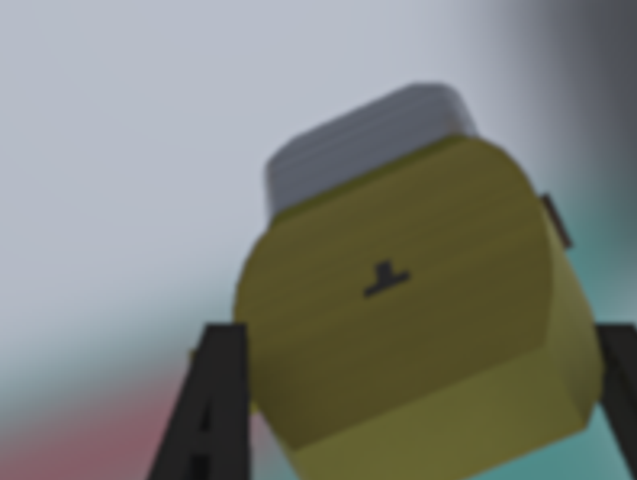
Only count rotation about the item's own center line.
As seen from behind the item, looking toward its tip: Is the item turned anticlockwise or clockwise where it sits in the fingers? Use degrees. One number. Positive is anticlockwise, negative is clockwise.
27
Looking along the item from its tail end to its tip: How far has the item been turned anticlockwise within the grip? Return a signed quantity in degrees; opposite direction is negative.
27
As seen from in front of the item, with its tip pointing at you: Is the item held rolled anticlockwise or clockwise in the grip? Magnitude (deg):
clockwise, 27°
